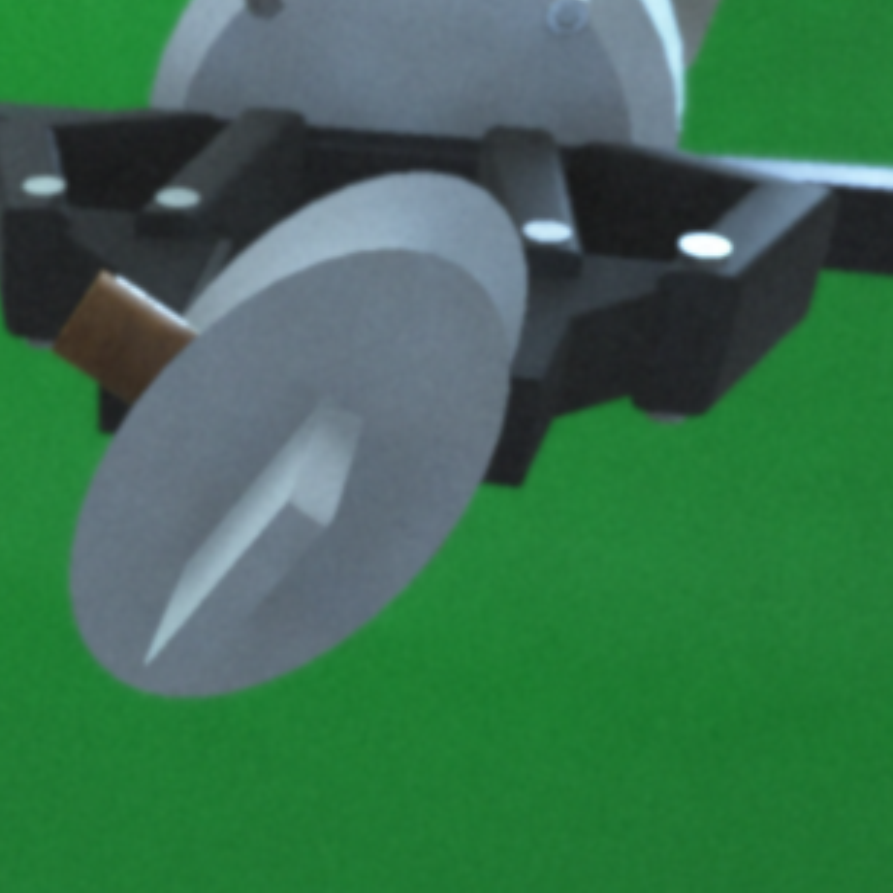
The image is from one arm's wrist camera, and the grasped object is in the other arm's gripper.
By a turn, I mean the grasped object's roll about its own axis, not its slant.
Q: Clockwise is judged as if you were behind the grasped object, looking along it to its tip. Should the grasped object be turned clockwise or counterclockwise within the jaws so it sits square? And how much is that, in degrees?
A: 30° clockwise
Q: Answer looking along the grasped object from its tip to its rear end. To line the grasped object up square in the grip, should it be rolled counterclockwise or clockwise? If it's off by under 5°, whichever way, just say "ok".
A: counterclockwise
